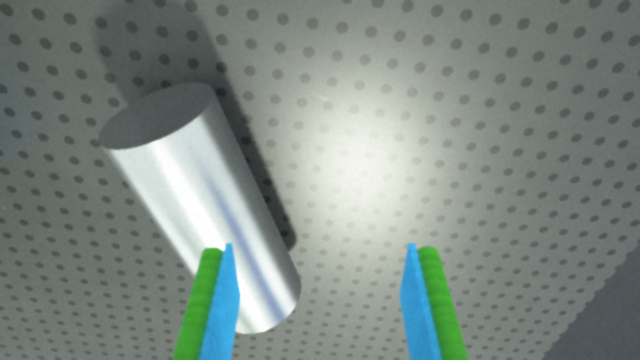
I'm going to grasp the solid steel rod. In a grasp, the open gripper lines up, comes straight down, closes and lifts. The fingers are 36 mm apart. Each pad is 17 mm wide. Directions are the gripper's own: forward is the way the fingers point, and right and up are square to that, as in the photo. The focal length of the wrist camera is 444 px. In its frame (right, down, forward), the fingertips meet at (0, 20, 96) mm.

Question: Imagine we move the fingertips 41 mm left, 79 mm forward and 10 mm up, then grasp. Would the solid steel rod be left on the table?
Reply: Yes

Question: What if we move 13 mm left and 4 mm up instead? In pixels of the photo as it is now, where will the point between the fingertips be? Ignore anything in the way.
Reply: (259, 258)

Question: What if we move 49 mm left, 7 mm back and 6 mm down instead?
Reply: (88, 315)

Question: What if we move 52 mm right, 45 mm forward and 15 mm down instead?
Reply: (485, 191)

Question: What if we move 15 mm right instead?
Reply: (387, 271)
